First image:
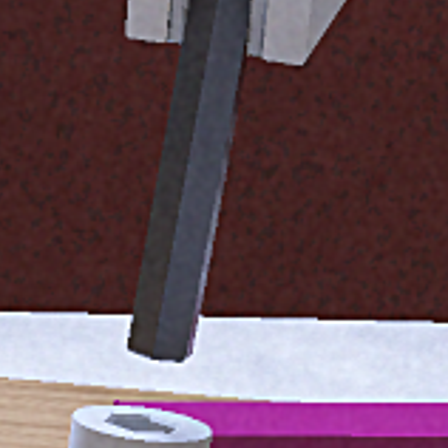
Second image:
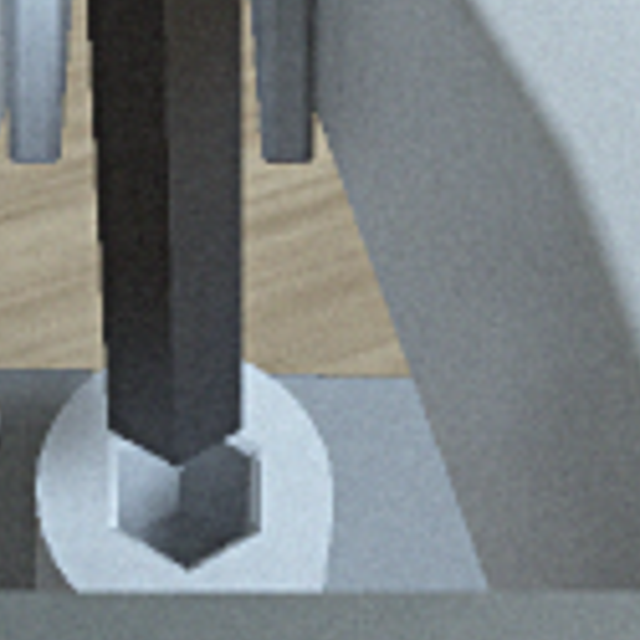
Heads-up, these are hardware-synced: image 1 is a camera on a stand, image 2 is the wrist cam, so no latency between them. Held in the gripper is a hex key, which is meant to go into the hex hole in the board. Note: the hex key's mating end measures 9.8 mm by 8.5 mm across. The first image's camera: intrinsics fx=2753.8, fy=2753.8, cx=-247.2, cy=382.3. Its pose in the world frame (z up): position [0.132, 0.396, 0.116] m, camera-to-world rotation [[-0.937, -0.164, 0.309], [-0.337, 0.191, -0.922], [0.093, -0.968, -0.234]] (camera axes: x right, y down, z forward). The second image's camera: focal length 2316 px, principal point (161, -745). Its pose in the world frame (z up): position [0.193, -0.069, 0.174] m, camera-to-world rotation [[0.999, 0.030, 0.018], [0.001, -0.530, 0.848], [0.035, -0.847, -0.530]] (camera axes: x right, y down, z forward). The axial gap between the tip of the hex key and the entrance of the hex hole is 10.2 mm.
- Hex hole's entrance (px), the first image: (142, 423)
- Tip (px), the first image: (158, 354)
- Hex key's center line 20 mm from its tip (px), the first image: (184, 216)
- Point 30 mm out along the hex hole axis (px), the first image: (169, 215)
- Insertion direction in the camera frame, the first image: [-0.09, 0.97, 0.23]
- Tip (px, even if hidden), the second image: (175, 398)
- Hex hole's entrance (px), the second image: (185, 485)
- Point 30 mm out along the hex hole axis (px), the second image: (205, 200)
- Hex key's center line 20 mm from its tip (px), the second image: (170, 199)
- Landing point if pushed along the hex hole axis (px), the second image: (169, 488)
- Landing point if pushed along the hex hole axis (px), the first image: (149, 424)

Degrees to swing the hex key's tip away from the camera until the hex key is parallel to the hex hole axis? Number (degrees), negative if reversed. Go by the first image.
-1

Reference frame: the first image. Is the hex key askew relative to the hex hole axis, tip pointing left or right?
Left

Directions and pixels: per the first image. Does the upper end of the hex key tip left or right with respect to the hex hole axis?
Right
